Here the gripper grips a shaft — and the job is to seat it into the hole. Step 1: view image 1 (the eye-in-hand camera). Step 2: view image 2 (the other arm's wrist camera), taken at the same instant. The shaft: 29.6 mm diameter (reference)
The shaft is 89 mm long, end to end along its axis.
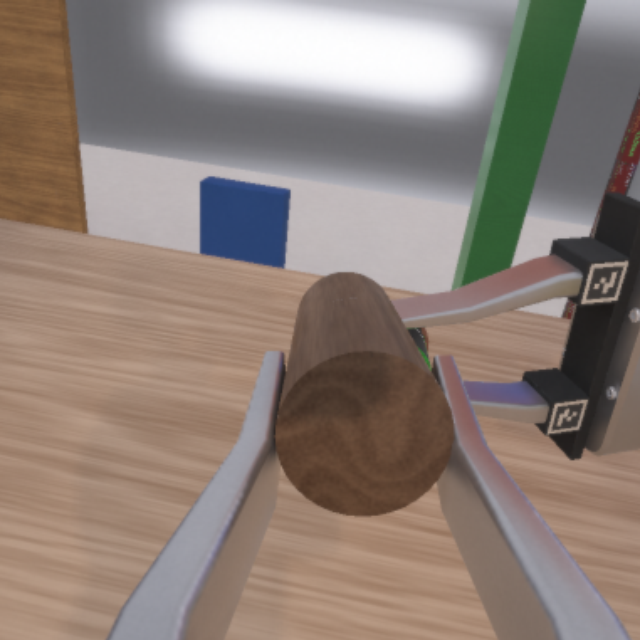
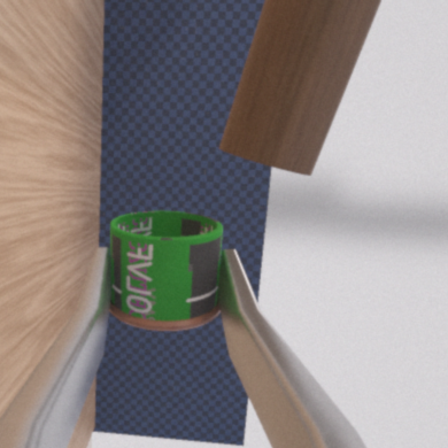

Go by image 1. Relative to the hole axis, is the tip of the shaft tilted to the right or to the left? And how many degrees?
Left, 3°
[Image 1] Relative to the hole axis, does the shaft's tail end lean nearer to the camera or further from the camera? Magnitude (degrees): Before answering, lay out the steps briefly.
Tip at (345, 320)
50 mm back along its center line: (353, 368)
If it were straight, that would be at (345, 415)
The difference has a component of 42.6 px nearer to the camera
At about 3.67 px/mm, that's 42.6 / 3.67 = 11.6 mm
Its tail end leans asin(11.6 / 50) = 13° that way, so its tip points further from the camera
Final answer: Nearer, 13°
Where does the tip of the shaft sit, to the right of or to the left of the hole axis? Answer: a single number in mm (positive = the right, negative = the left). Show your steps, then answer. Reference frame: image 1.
Tip at (345, 320), hole at (385, 380)
Gap along the axis ≈ 16.5 mm
Pushed straight in, it lands at (345, 298)
Its miss has a component of 35.0 px to the left
Scale that way ≈ 2.95 px/mm
Offset = 35.0 / 2.95 = 11.9 mm
Final answer: -11.9
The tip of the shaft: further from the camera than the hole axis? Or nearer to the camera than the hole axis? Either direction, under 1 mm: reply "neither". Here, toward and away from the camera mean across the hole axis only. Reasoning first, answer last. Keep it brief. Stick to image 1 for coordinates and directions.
Image 1: tip at (345, 320), hole at (385, 380)
Image 2: tip at (264, 161), hole at (166, 222)
Let g be the gap along the axis, d the offset away from image 1's camera, and s the offset to the right in image 1
s ≈ -11.9 mm
In image 1 it looks -19.3 mm out along the axis: 0.53 g + 0.85 d + 0.04 s = -19.3
In image 2 it looks 20.0 mm out along the axis: 0.97 g - 0.04 d - 0.24 s = 20.0
Solving: g = 16.3 mm, d = -32.3 mm
Final answer: Nearer
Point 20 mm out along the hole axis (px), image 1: (388, 412)
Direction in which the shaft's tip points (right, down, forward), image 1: [-0.01, -0.33, 0.94]
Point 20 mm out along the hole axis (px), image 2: (168, 152)
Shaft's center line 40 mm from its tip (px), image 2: (314, 19)
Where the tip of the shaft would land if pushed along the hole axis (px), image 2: (258, 212)
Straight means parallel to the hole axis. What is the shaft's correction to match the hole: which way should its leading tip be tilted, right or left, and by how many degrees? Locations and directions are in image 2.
Right, 14 degrees
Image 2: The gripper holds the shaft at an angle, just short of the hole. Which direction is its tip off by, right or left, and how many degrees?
Left, 14 degrees
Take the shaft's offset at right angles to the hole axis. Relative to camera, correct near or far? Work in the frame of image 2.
Near
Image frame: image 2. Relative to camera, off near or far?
Far
